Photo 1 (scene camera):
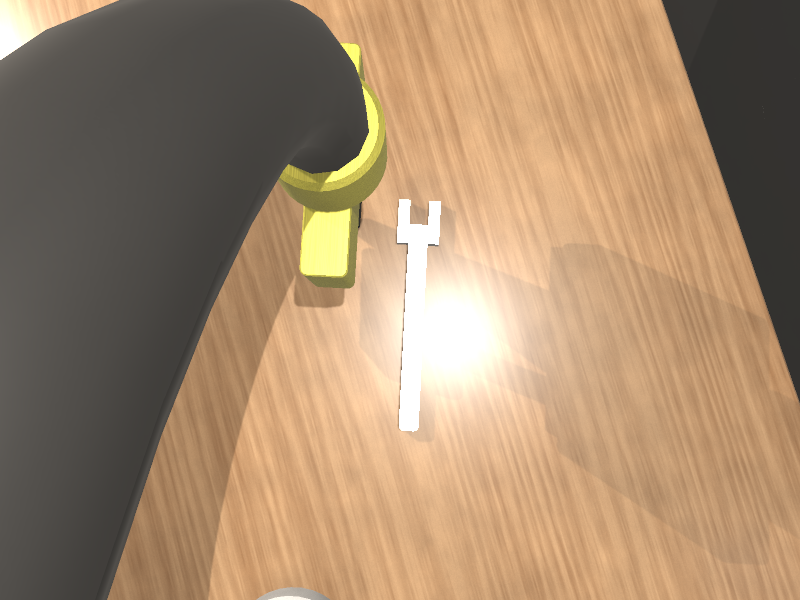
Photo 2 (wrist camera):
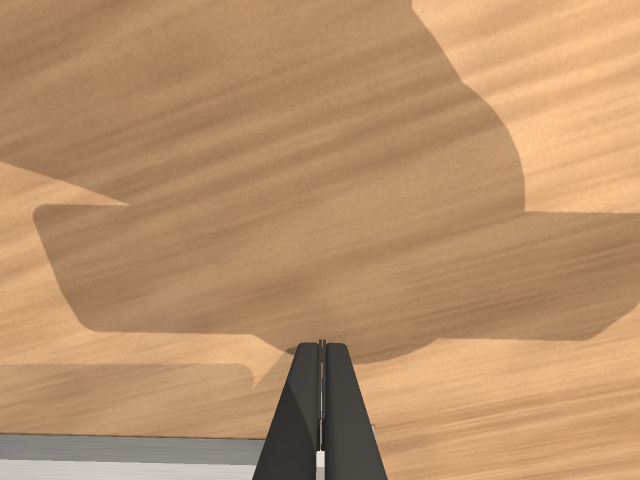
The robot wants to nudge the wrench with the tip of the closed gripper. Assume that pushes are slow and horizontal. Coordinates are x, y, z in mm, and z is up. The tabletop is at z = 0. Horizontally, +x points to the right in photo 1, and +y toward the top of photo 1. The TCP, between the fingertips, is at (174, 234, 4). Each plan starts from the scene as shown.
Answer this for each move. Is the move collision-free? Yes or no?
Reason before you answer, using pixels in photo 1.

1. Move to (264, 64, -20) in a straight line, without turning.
Path of the gripper's tip: (352, 220) to (474, 449)
Height above the table: 4 mm to -20 mm
After 33 mm, a finger hits the table at (366, 259).
Answer: No

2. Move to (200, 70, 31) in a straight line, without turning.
Path of the gripper's tip: (352, 220) to (387, 451)
Height above the table: 4 mm to 31 mm
Nothing is in the way.
Answer: Yes
